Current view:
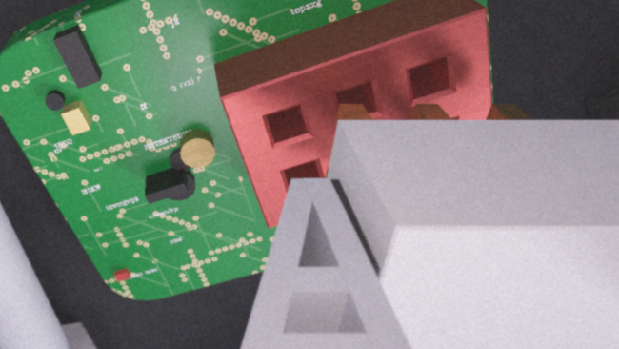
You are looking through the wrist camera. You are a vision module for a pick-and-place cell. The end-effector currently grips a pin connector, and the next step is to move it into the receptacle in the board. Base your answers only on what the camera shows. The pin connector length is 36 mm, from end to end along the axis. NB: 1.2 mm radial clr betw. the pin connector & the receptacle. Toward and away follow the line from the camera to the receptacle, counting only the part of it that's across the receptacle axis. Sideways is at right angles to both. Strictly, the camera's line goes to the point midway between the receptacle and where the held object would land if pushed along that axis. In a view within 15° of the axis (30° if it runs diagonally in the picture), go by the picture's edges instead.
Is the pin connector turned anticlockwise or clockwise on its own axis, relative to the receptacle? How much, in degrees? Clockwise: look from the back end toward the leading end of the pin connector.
Clockwise, 21.1 degrees
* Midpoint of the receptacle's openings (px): (364, 133)
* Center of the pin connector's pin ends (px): (414, 146)
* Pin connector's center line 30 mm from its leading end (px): (510, 277)
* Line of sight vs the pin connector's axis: 39.2 degrees
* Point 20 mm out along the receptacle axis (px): (406, 204)
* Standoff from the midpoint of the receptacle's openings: 0.46 cm
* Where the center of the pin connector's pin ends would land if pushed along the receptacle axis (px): (404, 132)
